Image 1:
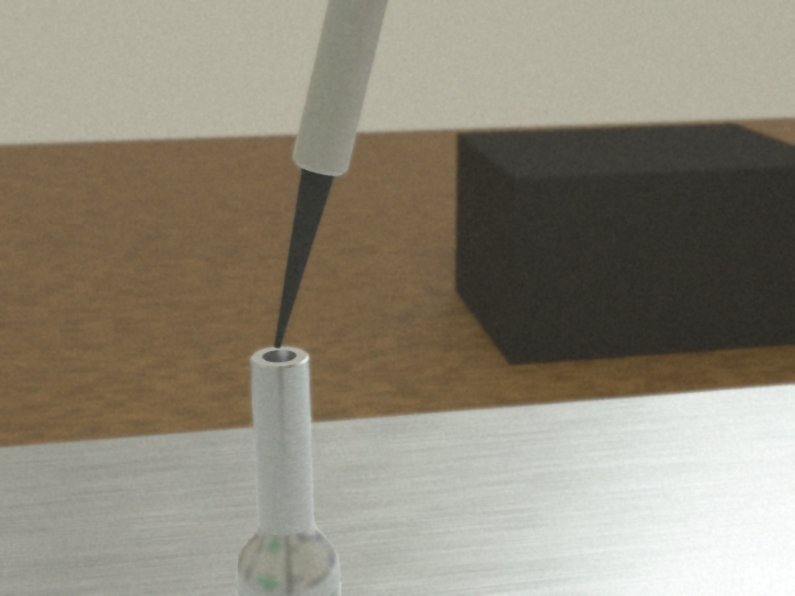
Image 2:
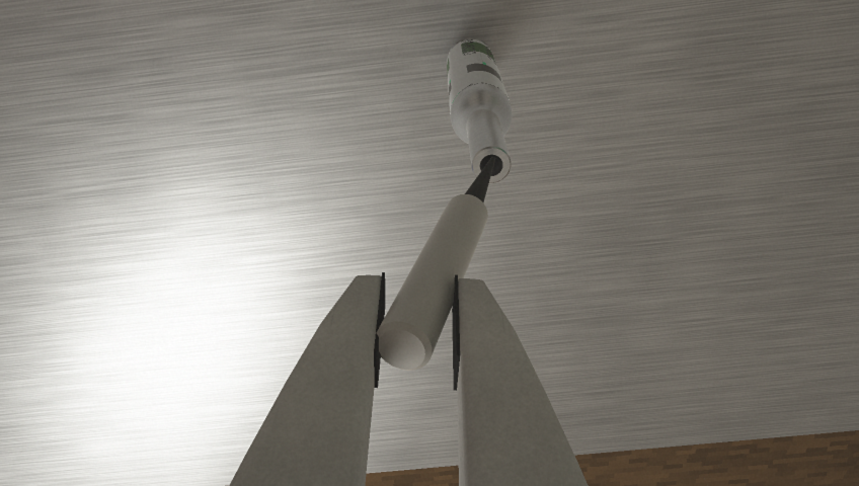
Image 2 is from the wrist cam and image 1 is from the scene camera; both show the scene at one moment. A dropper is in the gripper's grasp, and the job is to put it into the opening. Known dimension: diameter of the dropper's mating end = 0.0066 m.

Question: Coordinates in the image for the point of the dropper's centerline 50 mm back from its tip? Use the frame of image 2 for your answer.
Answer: (456, 236)
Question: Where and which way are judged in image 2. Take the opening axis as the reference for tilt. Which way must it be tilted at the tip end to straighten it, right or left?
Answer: left
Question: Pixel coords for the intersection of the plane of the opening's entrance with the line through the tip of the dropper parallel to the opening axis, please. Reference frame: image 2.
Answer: (492, 154)
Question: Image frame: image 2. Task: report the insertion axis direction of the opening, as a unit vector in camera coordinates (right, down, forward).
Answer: [0.00, -0.47, 0.88]
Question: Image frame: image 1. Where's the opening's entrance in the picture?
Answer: (279, 355)
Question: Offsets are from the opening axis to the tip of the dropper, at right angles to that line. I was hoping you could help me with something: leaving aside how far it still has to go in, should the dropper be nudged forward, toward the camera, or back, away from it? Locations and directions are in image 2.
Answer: back
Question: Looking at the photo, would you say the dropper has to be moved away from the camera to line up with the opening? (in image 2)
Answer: Yes
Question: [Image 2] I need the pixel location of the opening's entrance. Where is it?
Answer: (491, 165)
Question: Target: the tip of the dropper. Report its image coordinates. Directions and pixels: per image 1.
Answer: (277, 347)
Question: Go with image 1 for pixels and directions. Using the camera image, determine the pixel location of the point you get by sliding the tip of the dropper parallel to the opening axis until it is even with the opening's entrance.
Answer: (277, 362)
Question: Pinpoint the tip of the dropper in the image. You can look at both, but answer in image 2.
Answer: (493, 158)
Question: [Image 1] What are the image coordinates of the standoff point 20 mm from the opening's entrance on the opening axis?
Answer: (276, 261)
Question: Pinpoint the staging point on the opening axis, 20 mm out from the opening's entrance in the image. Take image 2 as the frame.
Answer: (496, 192)
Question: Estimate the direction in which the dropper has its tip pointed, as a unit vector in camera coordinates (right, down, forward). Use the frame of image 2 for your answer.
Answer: [0.24, -0.47, 0.85]
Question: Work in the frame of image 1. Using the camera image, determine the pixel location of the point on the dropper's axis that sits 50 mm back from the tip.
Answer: (334, 103)
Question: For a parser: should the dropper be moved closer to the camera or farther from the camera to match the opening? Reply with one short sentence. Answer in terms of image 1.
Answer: It should be moved farther from the camera.
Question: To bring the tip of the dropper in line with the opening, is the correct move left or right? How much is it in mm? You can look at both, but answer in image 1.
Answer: right, 0.4 mm
